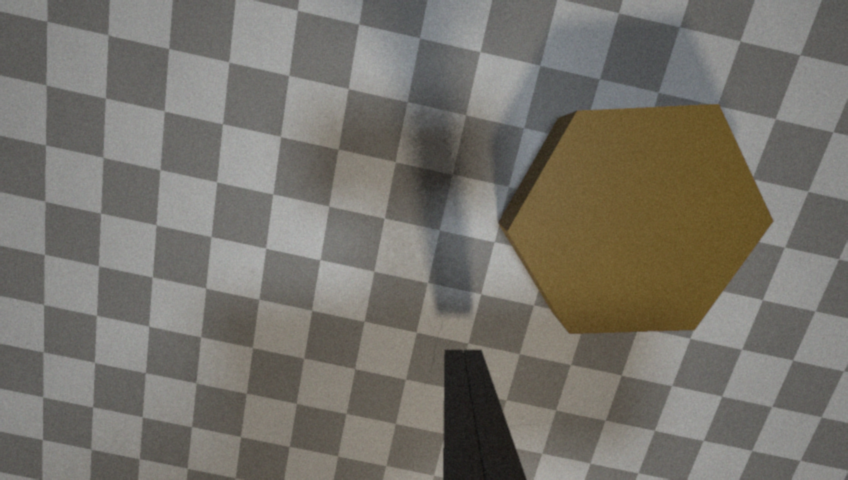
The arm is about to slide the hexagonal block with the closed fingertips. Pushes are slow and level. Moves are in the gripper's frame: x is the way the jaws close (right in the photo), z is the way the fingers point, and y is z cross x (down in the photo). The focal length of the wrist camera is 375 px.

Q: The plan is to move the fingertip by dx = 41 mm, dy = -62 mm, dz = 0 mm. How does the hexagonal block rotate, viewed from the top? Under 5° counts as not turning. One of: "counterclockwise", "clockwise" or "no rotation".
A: clockwise

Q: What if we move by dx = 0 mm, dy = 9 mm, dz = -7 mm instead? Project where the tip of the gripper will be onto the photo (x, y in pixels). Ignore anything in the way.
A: (464, 400)

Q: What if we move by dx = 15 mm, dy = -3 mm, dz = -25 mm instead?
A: (526, 404)
